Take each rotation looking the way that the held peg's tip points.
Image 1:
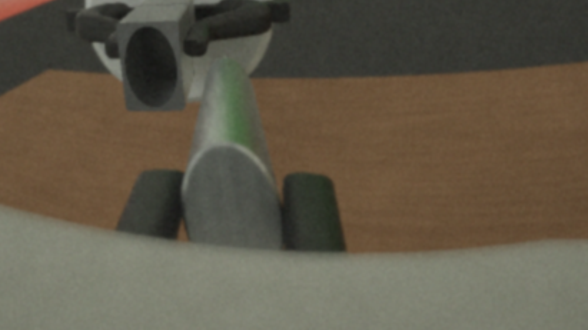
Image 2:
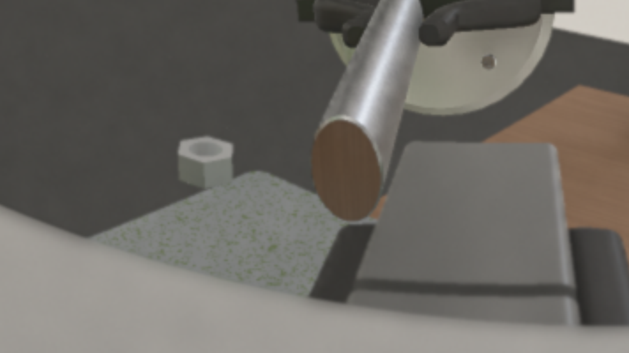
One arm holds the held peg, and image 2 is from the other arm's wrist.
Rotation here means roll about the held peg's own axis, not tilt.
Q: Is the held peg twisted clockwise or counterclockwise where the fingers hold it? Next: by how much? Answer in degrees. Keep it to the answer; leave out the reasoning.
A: counterclockwise, 9°
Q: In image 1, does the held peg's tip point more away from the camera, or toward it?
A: away
